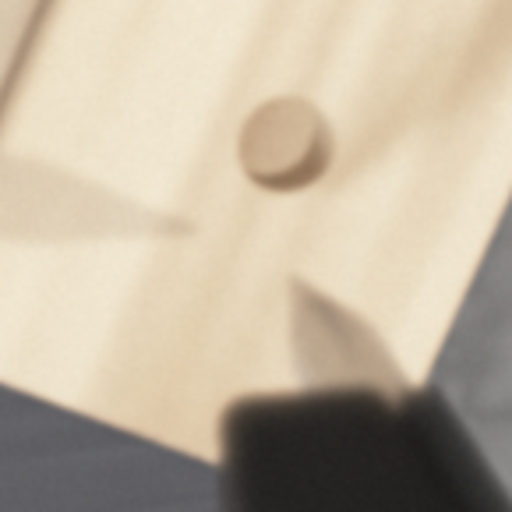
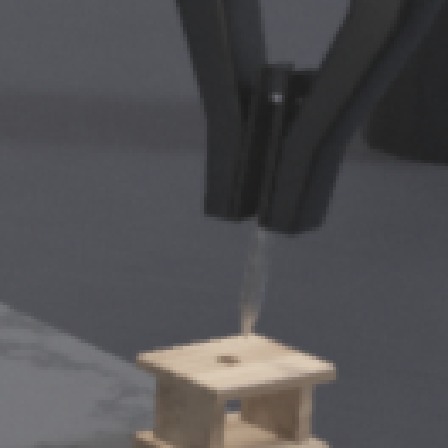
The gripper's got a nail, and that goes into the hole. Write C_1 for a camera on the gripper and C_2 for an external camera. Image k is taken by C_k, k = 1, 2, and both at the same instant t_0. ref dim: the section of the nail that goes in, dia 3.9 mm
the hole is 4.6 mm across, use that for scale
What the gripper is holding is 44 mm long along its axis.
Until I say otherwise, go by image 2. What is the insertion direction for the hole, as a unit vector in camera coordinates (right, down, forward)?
[-0.05, 0.90, 0.43]
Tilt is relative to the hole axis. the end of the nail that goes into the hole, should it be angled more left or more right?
right
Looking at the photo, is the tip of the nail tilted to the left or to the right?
To the left.
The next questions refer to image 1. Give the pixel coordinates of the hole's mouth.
(286, 144)
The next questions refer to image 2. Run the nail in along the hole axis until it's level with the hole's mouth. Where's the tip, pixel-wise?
(243, 354)
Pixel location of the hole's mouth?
(227, 360)
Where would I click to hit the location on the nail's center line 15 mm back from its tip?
(259, 256)
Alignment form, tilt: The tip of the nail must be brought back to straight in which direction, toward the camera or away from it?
The tip must be brought back 4° away from the camera.
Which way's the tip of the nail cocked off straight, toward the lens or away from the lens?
Toward
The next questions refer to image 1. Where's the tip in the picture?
(293, 279)
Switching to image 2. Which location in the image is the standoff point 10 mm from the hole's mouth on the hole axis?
(231, 306)
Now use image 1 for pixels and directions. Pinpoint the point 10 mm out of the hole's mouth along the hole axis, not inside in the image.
(377, 228)
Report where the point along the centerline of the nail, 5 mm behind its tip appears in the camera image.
(330, 342)
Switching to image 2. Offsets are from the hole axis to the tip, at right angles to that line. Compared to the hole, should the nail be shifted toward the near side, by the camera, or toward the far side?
Toward the near side, 4.2 mm.
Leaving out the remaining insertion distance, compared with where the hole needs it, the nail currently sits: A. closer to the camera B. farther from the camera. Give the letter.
B
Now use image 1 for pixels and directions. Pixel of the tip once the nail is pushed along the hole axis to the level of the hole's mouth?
(268, 251)
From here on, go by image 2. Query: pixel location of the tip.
(244, 338)
